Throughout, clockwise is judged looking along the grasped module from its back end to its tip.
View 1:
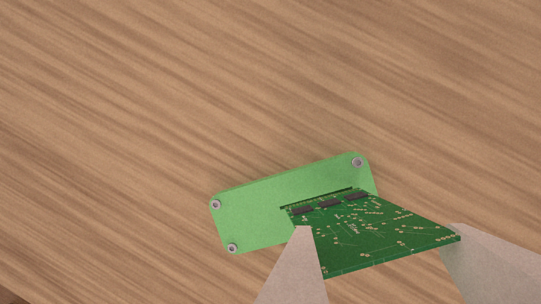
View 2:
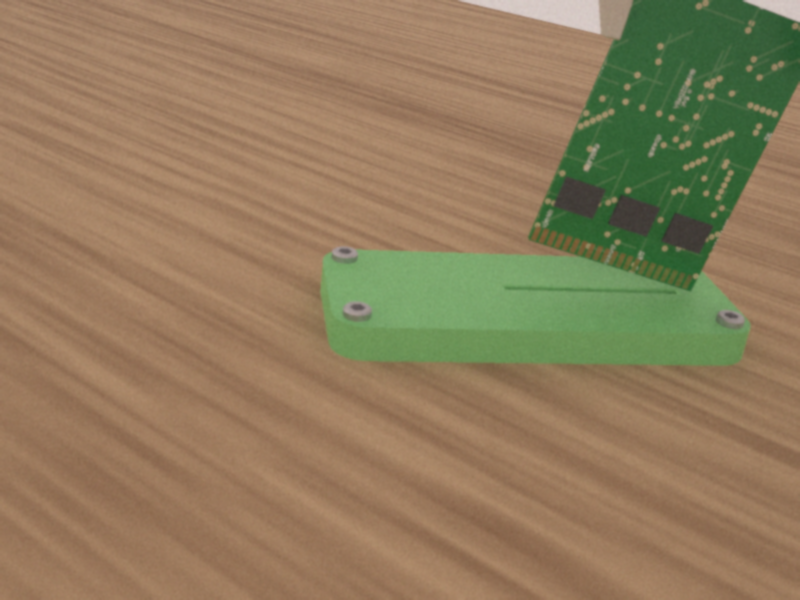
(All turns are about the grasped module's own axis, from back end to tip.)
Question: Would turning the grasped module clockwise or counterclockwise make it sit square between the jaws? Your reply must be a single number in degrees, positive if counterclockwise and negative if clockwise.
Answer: -10.9
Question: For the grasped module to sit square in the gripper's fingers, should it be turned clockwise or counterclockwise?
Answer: Clockwise
